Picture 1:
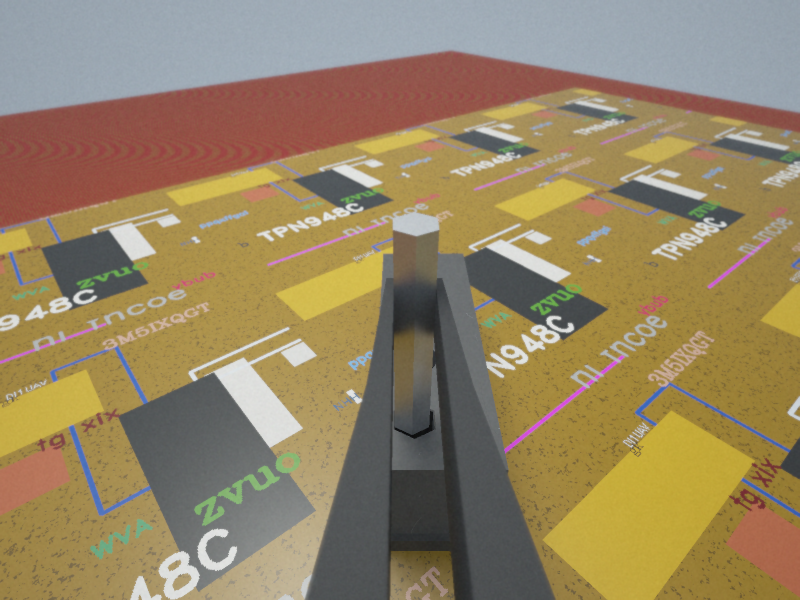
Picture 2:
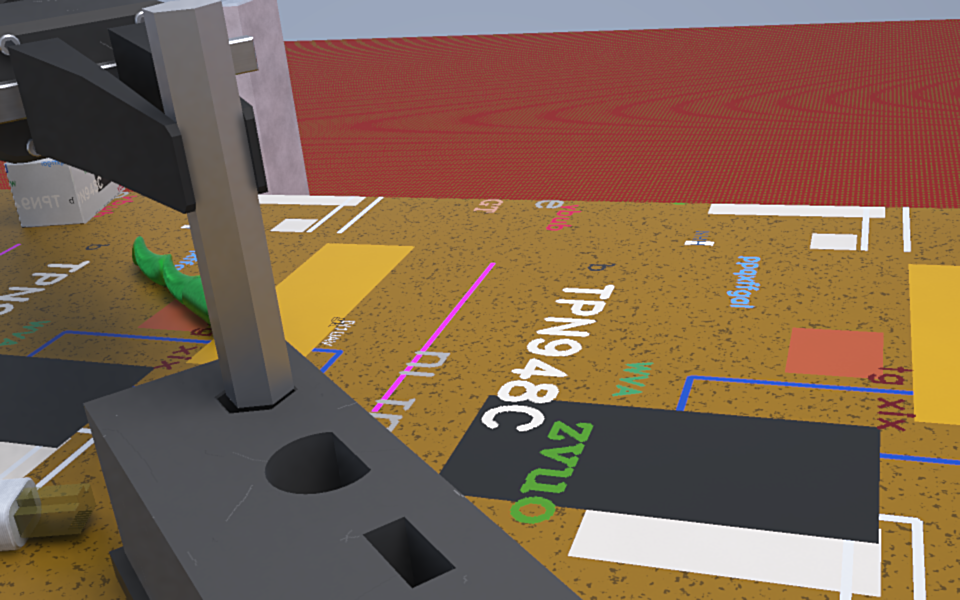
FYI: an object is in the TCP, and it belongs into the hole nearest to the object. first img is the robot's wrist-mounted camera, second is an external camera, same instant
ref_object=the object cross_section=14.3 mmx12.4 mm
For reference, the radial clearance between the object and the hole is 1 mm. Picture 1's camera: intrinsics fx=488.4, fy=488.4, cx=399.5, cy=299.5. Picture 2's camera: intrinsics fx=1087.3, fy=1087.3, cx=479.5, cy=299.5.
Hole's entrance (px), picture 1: [414, 419]
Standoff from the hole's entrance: 0.2 mm
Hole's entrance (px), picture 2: [255, 393]
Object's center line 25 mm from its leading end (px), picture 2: [237, 281]
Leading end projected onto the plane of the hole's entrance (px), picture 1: [411, 419]
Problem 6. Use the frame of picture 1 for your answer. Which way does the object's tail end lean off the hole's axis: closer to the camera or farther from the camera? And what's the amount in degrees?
0.1° farther
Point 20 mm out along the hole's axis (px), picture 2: [238, 306]
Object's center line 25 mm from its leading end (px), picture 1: [412, 369]
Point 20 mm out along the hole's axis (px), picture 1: [415, 380]
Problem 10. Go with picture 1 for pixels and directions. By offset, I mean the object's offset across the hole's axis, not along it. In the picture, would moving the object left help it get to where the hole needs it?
No
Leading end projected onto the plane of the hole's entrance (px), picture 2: [260, 392]
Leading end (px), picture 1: [411, 419]
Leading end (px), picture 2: [260, 391]
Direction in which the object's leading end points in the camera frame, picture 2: [0.09, 0.91, 0.41]
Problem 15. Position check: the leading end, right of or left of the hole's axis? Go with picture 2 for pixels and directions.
Right
